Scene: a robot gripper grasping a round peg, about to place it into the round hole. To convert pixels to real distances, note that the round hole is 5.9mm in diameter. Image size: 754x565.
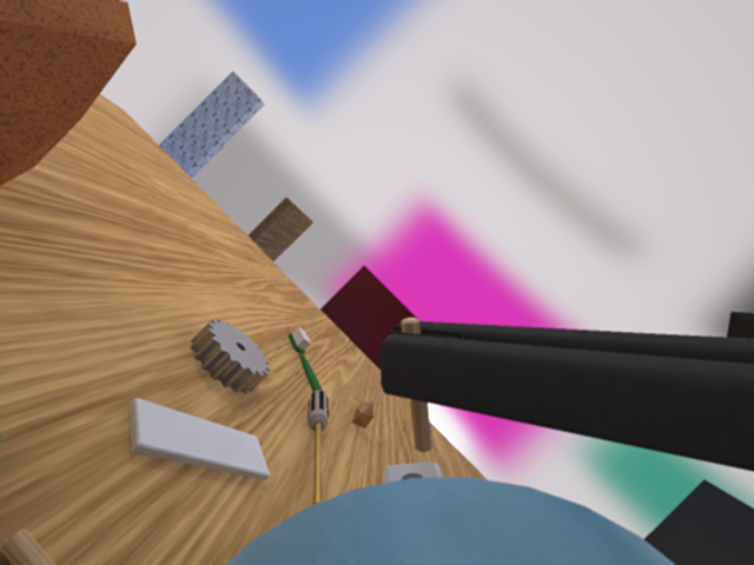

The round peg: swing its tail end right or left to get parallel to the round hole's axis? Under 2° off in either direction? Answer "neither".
neither

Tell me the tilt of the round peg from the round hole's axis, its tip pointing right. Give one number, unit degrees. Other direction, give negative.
-0.4

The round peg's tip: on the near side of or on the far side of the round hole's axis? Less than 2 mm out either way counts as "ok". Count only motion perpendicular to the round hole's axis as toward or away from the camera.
Near side

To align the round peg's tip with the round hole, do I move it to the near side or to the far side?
Far side

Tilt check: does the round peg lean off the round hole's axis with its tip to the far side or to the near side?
Far side

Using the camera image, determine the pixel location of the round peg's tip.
(423, 448)

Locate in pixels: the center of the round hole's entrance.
(411, 479)

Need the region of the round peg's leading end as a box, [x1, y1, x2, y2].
[417, 444, 430, 452]

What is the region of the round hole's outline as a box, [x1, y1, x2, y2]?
[401, 473, 422, 485]

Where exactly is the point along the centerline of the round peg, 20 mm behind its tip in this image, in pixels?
(415, 374)

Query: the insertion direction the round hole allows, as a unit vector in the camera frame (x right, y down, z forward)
[0.12, 0.99, 0.07]

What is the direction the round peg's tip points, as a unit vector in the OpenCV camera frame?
[0.11, 0.99, 0.10]

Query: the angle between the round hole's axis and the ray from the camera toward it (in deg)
58.9

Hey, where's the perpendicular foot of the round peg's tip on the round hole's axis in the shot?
(407, 444)

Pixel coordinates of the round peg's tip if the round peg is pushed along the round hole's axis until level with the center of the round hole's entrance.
(428, 484)

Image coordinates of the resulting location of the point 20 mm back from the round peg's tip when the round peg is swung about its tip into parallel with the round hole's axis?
(415, 373)
